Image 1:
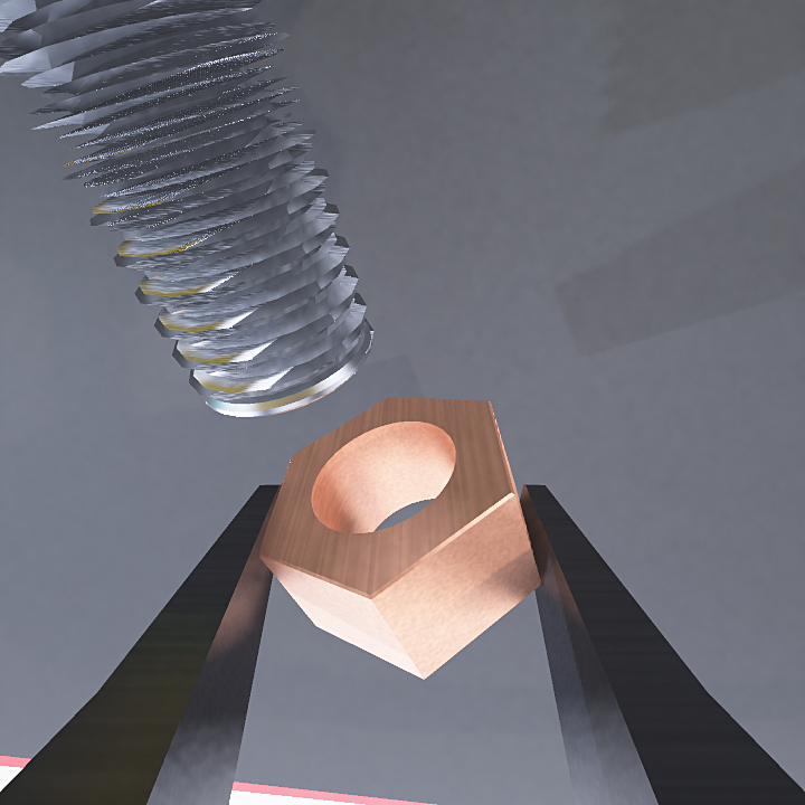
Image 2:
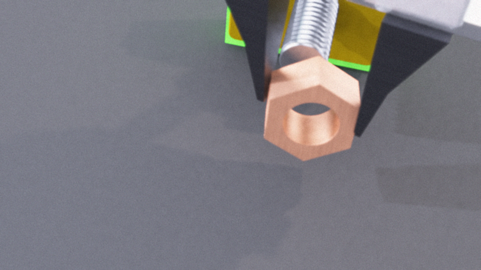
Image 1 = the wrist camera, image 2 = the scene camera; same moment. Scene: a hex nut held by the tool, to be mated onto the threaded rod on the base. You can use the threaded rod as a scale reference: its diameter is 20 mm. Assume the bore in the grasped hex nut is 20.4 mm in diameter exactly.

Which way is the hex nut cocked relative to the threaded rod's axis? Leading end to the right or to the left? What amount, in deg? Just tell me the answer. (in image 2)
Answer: Left, 8°
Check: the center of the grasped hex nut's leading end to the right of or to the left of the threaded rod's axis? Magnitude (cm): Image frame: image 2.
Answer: Right, 0.61 cm
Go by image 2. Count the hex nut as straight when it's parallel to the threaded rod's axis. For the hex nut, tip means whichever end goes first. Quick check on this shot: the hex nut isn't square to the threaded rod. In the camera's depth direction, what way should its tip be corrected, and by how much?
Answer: Toward the camera, 6°
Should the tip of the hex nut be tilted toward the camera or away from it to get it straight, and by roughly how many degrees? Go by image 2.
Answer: Toward the camera, 6°
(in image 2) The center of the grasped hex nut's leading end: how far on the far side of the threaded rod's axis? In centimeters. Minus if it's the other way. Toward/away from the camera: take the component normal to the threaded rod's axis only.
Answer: -0.08
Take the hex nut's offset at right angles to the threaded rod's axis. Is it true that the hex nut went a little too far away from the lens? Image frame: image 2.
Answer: No
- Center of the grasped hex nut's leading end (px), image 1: [381, 470]
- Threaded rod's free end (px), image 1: [289, 362]
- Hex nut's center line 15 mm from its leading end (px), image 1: [417, 541]
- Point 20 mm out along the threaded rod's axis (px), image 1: [341, 481]
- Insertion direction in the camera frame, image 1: [-0.21, -0.77, -0.61]
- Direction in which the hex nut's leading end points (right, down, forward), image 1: [-0.34, -0.79, -0.51]
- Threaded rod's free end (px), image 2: [302, 62]
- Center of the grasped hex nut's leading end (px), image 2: [310, 95]
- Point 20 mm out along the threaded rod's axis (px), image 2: [294, 96]
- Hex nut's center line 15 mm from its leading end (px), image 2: [311, 120]
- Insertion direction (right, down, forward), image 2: [0.22, -0.71, 0.67]
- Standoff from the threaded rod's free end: 1.84 cm
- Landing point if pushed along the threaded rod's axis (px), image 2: [317, 64]
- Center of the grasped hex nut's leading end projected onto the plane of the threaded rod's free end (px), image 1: [341, 355]
